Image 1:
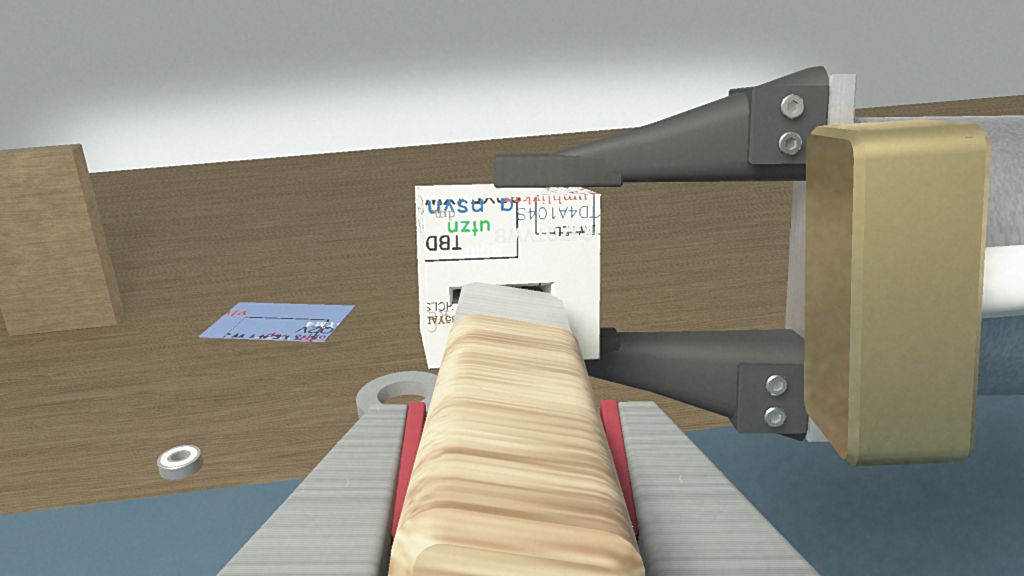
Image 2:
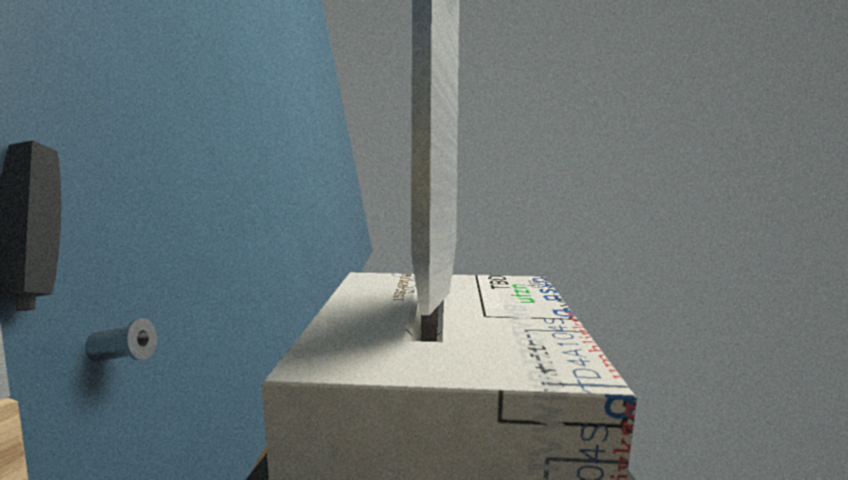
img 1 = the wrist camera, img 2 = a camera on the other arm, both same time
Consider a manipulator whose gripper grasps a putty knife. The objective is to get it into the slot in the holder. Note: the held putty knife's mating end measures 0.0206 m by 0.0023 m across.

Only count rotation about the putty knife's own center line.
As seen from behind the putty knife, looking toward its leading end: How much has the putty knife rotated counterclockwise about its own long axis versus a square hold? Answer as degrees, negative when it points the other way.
-9.7

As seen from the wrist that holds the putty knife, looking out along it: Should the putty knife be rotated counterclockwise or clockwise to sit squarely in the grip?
Counterclockwise

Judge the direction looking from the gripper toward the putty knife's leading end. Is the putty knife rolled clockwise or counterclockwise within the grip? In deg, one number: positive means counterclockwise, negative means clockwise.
-9.7
